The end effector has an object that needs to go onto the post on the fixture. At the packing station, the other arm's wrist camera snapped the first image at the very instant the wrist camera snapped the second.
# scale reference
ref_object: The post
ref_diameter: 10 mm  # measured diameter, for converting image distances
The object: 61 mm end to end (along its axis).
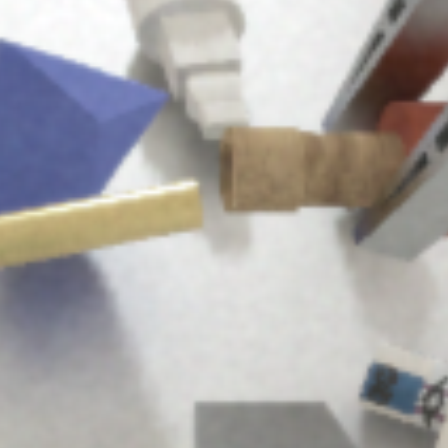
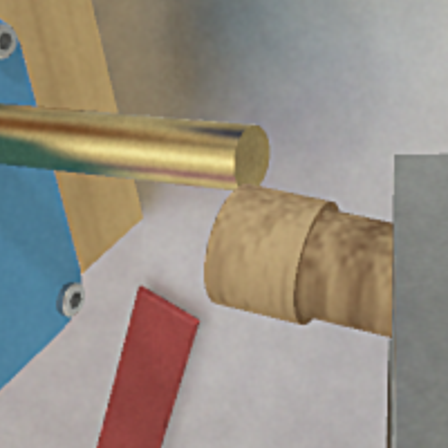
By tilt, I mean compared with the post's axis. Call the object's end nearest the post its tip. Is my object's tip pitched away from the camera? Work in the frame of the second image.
No.
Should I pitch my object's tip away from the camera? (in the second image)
Yes.
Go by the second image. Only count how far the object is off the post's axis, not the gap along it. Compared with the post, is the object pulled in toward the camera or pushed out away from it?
Pulled in
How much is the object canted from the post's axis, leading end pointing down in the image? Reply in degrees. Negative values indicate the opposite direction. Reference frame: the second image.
-5.0
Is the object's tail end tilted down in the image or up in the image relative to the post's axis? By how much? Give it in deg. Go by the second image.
5.0 deg down
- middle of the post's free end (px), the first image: [195, 204]
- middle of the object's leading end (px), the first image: [227, 169]
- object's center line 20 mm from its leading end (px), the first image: [330, 169]
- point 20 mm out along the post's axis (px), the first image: [291, 186]
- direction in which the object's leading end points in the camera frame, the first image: [-0.97, 0.02, -0.23]
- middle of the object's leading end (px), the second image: [231, 242]
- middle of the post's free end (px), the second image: [252, 158]
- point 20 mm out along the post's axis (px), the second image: [372, 170]
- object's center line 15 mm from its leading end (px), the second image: [332, 265]
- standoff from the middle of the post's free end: 4 mm
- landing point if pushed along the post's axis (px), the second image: [208, 239]
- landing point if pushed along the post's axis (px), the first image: [207, 173]
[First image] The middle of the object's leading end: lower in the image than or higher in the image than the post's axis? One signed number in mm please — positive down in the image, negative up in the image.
-5
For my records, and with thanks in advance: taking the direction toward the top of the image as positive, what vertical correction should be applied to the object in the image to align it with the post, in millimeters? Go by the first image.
-5 mm
